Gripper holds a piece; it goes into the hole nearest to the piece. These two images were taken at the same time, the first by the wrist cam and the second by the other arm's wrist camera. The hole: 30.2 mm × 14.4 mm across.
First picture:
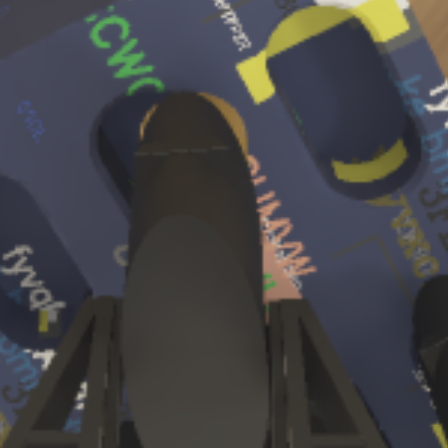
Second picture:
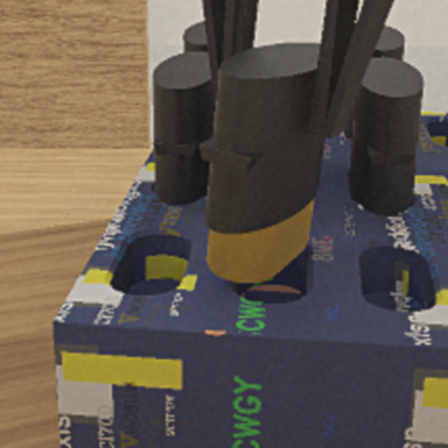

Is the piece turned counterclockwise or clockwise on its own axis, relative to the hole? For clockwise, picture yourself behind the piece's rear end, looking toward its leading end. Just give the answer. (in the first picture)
Clockwise

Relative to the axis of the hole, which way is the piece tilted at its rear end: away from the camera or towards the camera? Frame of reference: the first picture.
Away

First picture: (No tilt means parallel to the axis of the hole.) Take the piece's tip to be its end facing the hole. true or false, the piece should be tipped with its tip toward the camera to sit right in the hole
false

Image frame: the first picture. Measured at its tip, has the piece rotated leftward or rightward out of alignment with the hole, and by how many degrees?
Rightward, 4°

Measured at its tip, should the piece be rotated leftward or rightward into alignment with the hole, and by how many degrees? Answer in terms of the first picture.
Leftward, 4°

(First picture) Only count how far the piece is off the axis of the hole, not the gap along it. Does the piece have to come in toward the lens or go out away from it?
out

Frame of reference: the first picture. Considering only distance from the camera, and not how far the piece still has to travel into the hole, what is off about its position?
It is too close to the camera

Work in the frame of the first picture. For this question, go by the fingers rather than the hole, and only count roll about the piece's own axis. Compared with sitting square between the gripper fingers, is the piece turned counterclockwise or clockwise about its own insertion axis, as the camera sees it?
Counterclockwise

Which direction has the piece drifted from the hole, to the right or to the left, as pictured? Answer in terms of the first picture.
It has drifted to the right.

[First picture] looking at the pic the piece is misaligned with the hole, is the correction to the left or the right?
to the left
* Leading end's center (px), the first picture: [198, 187]
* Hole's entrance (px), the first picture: [178, 190]
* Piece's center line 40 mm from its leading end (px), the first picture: [196, 366]
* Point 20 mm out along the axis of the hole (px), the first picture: [187, 264]
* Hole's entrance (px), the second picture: [272, 265]
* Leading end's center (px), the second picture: [258, 254]
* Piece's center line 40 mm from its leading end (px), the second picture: [282, 64]
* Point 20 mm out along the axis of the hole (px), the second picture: [275, 175]
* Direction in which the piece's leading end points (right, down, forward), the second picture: [-0.09, 0.93, 0.35]
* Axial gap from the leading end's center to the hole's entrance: 0.0026 m
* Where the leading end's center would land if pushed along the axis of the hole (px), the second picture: [258, 265]
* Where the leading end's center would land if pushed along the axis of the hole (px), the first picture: [197, 178]

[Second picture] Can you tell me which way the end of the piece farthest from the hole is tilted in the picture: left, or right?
Right

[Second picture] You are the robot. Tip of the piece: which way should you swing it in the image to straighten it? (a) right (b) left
a
